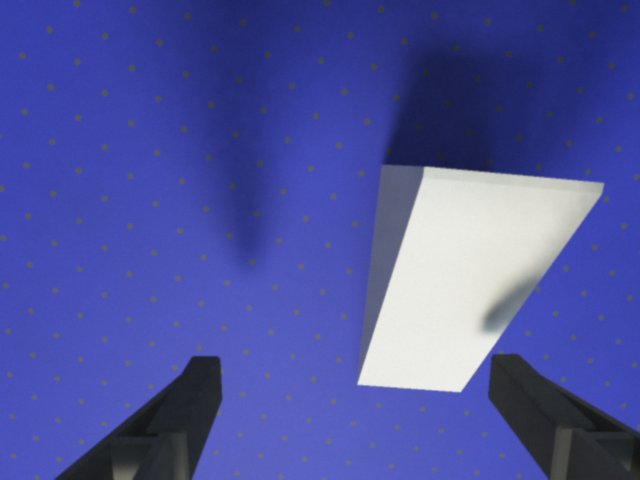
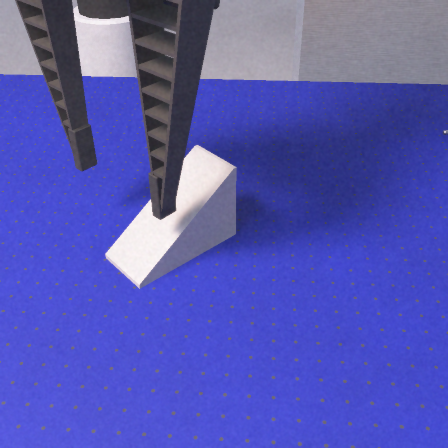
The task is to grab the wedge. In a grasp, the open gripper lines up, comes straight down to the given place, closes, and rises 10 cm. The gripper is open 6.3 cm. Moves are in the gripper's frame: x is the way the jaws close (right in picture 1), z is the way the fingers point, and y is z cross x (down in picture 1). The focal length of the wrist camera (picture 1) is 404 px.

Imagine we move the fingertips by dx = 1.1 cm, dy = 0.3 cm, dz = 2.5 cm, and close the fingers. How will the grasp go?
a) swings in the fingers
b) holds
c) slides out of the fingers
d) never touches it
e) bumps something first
b

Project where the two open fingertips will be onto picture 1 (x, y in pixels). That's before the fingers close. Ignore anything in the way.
(278, 341) and (489, 340)
